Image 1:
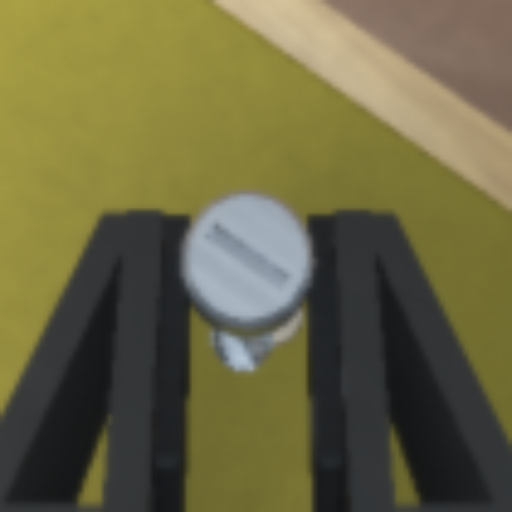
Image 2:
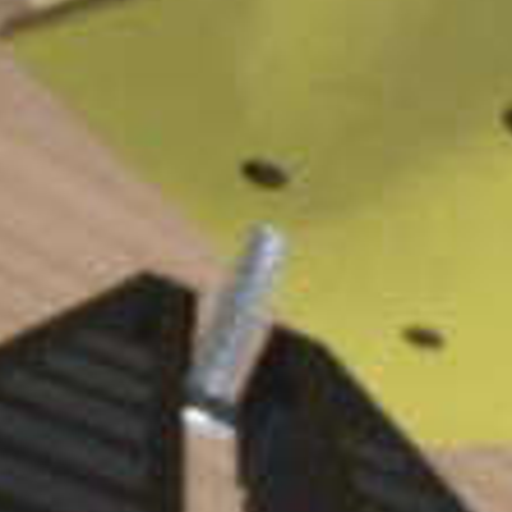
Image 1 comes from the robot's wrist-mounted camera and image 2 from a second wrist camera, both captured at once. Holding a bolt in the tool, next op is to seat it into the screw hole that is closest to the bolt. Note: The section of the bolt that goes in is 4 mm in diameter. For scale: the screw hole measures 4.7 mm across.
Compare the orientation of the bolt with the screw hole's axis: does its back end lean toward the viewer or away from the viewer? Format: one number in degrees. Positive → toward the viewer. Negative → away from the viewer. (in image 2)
-15
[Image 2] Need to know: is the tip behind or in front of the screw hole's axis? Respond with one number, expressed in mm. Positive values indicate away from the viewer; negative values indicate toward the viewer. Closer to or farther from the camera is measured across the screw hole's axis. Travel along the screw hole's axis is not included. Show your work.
Tip at (267, 234), screw hole at (264, 175)
Gap along the axis ≈ 6.8 mm
Pushed straight in, it lands at (289, 175)
Its miss has a component of 8.2 px toward the viewer
Scale that way ≈ 5.82 px/mm
Offset = 8.2 / 5.82 = 1.4 mm
Final answer: -1.4
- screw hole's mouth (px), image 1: (270, 308)
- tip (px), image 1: (242, 338)
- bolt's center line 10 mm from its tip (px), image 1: (245, 297)
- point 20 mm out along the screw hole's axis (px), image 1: (281, 314)
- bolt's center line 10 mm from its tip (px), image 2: (227, 333)
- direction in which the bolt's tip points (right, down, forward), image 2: [0.36, -0.91, 0.21]
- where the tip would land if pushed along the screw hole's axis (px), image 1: (240, 335)
